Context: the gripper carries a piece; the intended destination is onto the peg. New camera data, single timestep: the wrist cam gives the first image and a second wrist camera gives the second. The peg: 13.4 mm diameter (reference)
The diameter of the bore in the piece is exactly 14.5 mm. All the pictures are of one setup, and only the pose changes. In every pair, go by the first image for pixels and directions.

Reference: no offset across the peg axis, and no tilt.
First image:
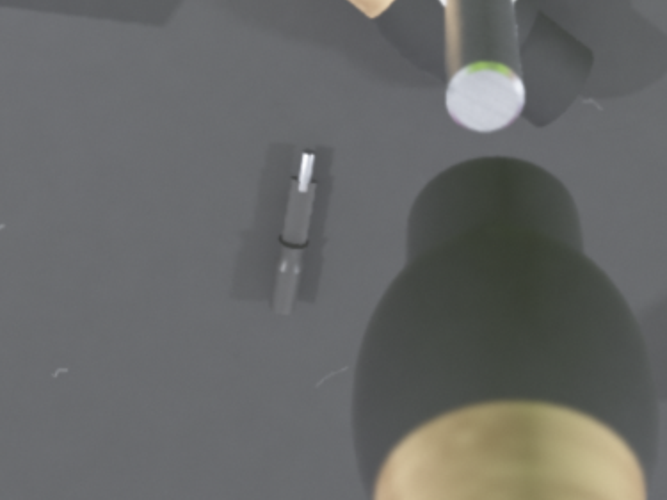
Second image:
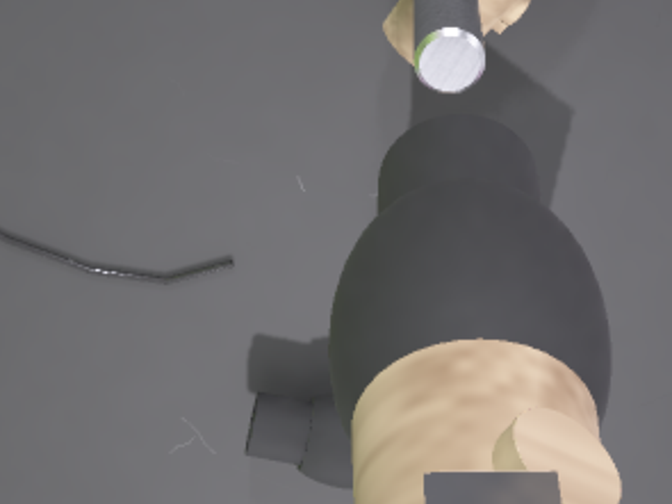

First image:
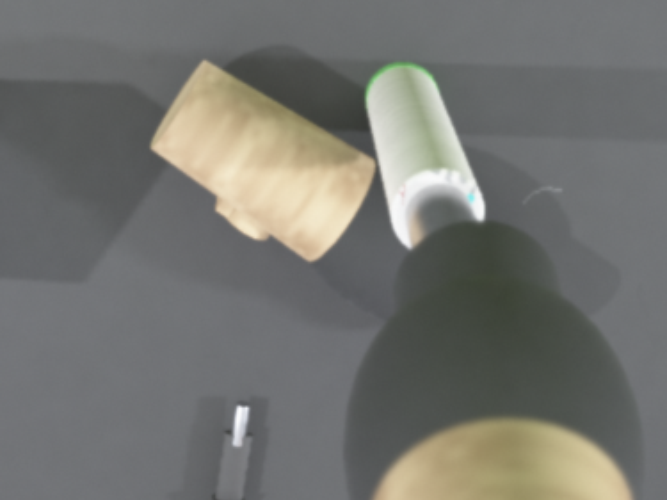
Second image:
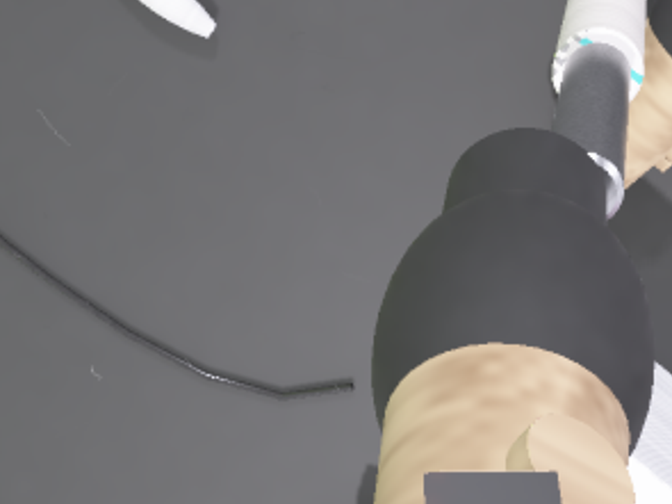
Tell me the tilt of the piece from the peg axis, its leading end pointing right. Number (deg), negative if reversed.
+6
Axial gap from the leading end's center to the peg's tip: 2 mm

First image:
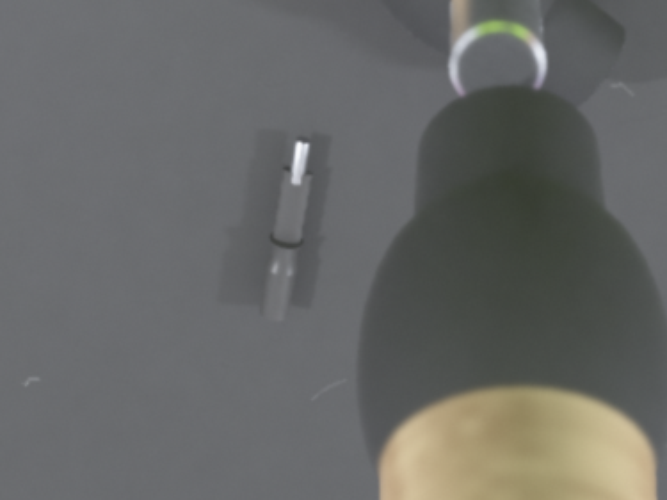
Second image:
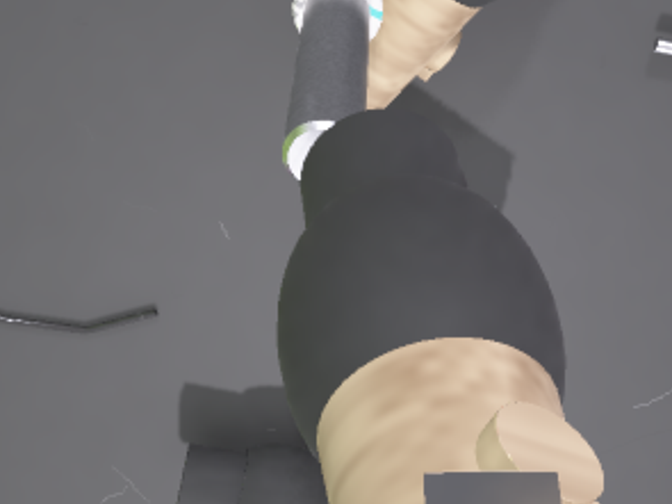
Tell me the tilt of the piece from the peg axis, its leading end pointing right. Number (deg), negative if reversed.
+1
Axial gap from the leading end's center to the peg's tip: 8 mm

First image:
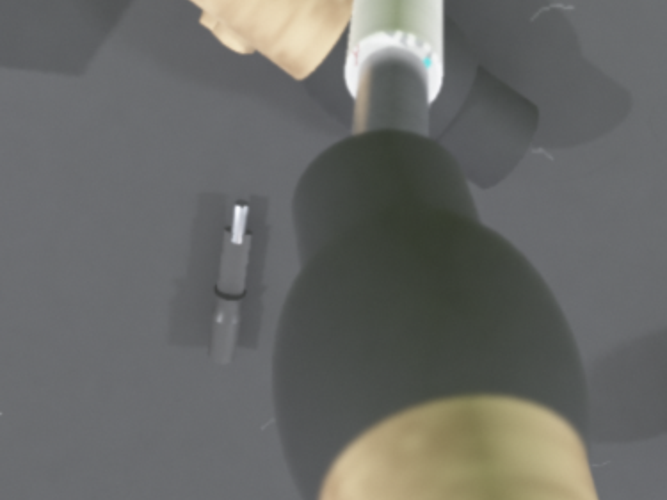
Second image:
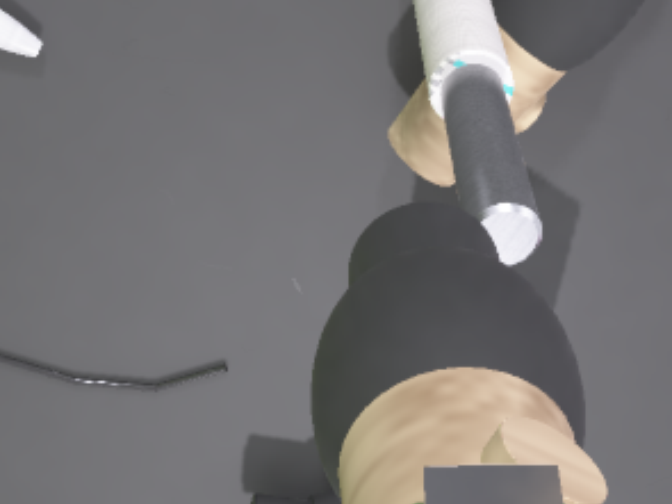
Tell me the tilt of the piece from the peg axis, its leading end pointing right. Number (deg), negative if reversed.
-11
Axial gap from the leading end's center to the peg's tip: 8 mm

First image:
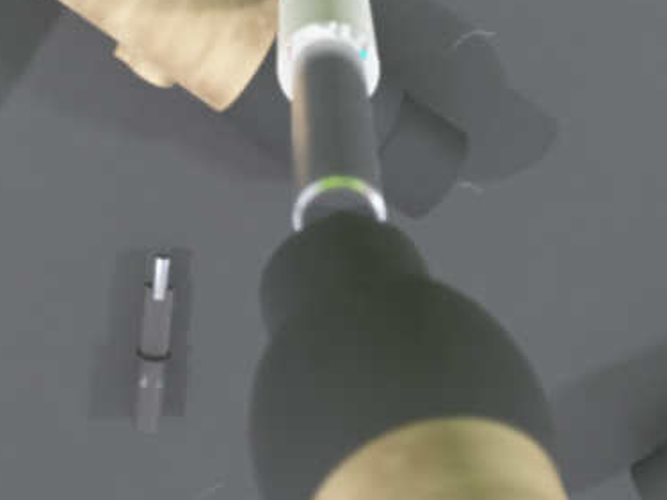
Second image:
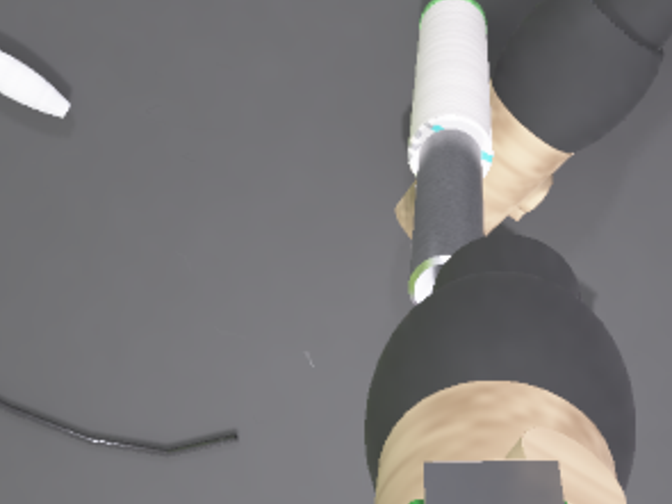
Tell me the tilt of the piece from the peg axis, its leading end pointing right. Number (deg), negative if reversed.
-9
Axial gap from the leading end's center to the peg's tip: 3 mm
